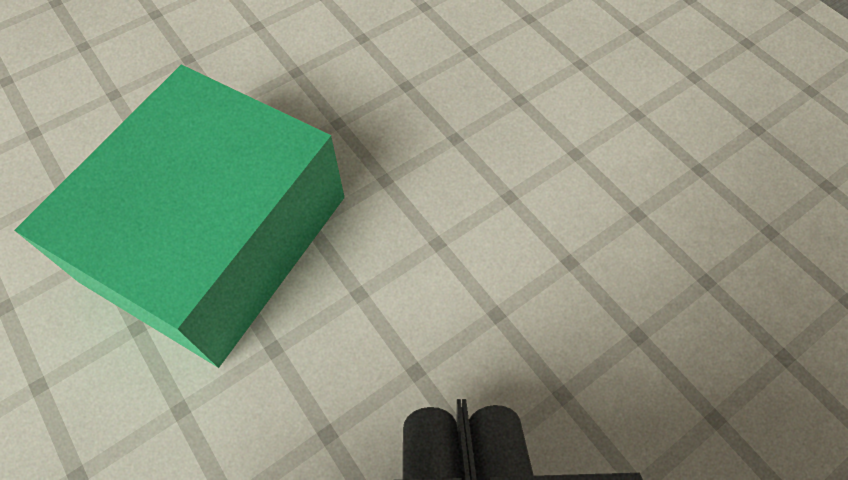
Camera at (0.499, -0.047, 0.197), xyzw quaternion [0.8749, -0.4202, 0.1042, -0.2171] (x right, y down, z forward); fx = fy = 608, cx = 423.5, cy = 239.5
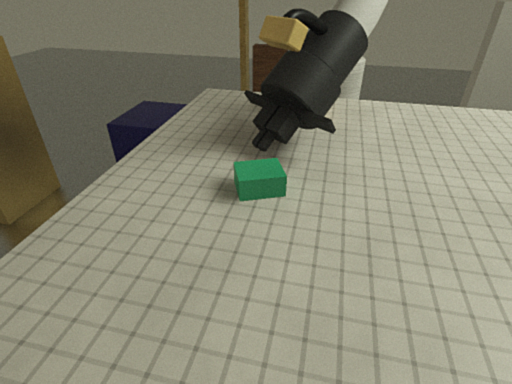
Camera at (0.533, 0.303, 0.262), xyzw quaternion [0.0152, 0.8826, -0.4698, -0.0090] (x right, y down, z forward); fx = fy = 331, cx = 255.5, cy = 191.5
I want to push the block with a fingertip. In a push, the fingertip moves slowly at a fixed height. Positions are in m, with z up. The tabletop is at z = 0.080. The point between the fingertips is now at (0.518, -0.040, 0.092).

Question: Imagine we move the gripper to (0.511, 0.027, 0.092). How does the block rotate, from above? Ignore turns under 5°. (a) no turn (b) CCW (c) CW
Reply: c
